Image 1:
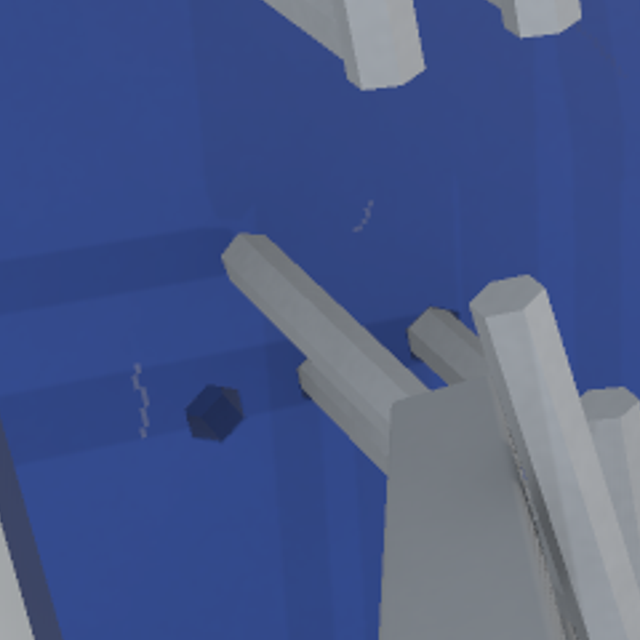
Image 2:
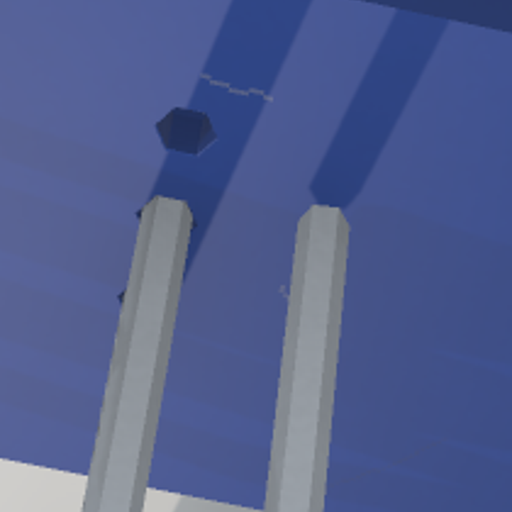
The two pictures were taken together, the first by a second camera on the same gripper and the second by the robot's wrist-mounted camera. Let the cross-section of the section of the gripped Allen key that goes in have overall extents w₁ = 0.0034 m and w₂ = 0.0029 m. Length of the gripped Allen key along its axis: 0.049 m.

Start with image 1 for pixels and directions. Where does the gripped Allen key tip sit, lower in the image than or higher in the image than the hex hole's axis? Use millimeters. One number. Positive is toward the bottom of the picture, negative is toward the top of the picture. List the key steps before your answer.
Leading end at (246, 256), hex hole at (215, 413)
Gap along the axis ≈ 1.6 mm
Pushed straight in, it lands at (237, 247)
Its miss has a component of 162.3 px toward the top of the picture
Scale that way ≈ 15.51 px/mm
Offset = 162.3 / 15.51 = 10.5 mm
Final answer: -10.5
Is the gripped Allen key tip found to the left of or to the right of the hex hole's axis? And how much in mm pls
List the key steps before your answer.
Leading end at (246, 256), hex hole at (215, 413)
Gap along the axis ≈ 1.6 mm
Pushed straight in, it lands at (237, 247)
Its miss has a component of 26.0 px right
Scale that way ≈ 15.96 px/mm
Offset = 26.0 / 15.96 = 1.6 mm
Final answer: 1.6 mm right
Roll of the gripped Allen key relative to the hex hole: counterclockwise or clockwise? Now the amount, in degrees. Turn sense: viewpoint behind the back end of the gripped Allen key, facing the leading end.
7° counterclockwise
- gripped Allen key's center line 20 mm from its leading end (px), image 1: (375, 381)
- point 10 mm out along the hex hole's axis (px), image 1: (273, 479)
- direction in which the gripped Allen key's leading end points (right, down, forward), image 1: [-0.38, -0.41, 0.83]
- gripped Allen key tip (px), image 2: (324, 221)
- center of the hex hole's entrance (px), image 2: (186, 132)
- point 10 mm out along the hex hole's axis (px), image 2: (168, 228)
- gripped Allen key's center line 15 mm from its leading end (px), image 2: (308, 374)
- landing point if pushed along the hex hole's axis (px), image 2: (325, 206)
